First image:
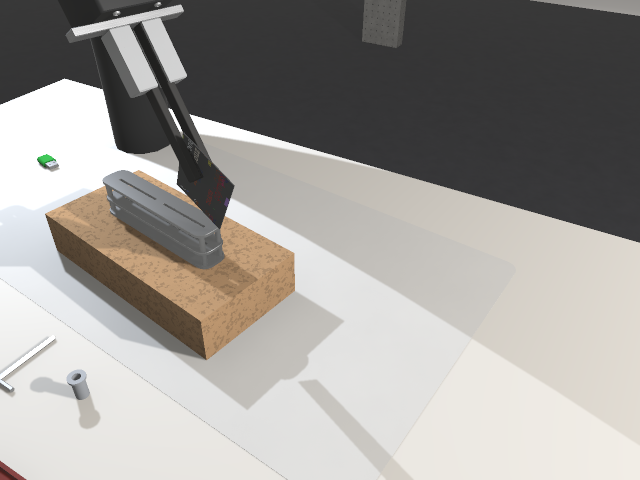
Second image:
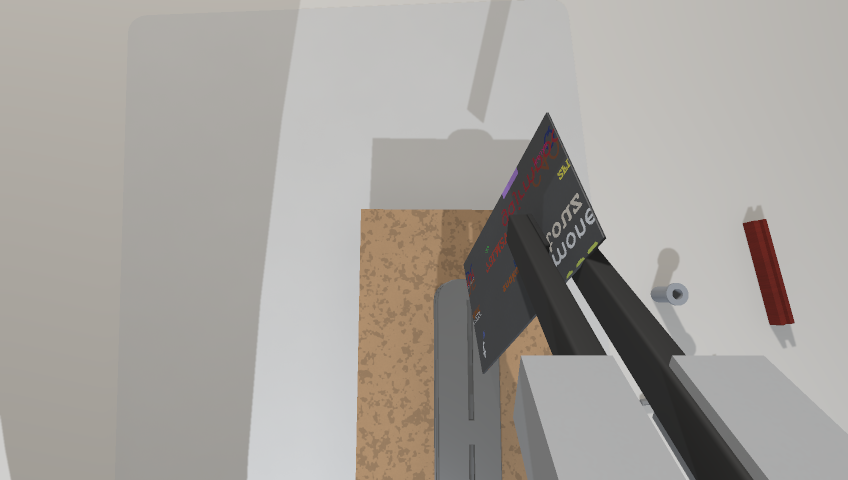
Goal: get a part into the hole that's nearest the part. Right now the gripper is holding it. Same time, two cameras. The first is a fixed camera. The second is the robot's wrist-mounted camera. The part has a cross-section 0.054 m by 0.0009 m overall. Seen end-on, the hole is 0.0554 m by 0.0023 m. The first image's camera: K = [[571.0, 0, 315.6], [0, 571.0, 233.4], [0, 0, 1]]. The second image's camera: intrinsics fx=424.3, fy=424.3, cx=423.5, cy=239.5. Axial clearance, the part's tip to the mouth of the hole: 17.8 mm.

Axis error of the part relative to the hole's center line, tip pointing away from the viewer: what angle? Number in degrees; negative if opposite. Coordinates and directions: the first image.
34
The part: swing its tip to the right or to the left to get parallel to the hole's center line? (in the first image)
right
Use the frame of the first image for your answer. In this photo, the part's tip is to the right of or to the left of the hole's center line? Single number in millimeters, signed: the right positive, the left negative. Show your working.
Tip at (198, 206), hole at (183, 214)
Gap along the axis ≈ 17.8 mm
Pushed straight in, it lands at (200, 223)
Its miss has a component of 15.9 px to the right
Scale that way ≈ 1.16 px/mm
Offset = 15.9 / 1.16 = 13.7 mm
So: 13.7
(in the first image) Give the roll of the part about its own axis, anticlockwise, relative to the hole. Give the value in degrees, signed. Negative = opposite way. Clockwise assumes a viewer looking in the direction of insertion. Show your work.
Across its tip, its midline runs from (178, 185) to (218, 228)
Matched to the hole, that would run from (178, 185) to (218, 228)
So it's rolled about 0°
So: 0
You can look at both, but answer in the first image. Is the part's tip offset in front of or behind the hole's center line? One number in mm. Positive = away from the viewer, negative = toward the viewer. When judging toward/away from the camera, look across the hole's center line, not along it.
-16.8
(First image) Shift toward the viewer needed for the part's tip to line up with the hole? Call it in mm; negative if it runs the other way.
-16.8
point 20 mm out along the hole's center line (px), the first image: (180, 195)
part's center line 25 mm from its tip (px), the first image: (201, 194)
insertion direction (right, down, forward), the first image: [-0.01, 0.80, 0.60]
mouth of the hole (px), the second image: (470, 359)
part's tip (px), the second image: (472, 314)
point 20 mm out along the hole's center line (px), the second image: (477, 365)
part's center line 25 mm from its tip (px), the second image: (494, 282)
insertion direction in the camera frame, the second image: [-0.03, 0.14, 0.99]
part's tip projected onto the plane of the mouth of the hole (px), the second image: (467, 312)
